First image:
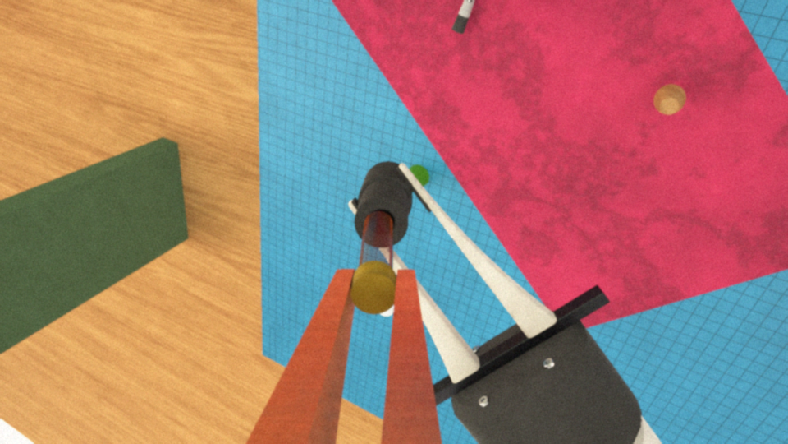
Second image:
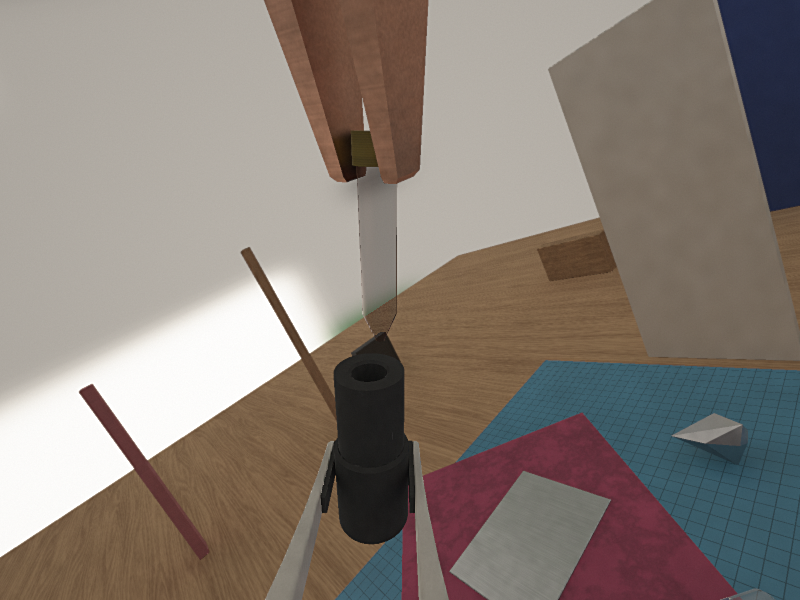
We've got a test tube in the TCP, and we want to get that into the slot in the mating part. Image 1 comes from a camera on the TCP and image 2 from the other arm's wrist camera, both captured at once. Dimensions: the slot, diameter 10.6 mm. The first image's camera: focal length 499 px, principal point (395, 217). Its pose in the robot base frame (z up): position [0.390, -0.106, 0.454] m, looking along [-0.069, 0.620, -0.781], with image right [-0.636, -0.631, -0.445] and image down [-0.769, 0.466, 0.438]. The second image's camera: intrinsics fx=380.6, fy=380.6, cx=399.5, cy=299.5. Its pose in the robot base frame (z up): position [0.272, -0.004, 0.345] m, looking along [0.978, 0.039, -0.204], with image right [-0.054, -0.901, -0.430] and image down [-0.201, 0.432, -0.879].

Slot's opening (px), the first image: (381, 222)
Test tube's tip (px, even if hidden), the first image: (379, 215)
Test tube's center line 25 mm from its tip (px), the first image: (377, 243)
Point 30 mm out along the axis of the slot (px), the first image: (375, 252)
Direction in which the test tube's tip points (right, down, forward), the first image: [-0.01, -0.36, 0.93]
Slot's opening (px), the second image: (369, 370)
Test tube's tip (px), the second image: (380, 339)
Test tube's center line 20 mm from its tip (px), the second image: (379, 276)
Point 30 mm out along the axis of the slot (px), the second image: (365, 272)
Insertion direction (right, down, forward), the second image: [0.00, 0.94, 0.35]
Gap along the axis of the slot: 7.8 mm
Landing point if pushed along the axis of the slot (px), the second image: (380, 362)
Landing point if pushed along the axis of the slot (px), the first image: (380, 209)

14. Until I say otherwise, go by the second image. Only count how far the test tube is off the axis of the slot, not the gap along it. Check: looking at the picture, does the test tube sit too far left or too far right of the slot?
Too far right

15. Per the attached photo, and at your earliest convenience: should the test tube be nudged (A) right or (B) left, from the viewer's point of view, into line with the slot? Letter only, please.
B

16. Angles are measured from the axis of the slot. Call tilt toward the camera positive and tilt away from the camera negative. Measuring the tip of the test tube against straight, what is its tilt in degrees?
-4°

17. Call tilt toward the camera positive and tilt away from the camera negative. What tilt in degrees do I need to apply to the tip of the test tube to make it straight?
+4°

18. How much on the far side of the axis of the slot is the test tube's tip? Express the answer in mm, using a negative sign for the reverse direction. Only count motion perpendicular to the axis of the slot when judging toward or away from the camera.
4.3

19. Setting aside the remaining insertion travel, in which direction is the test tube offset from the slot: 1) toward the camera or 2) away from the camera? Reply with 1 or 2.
2
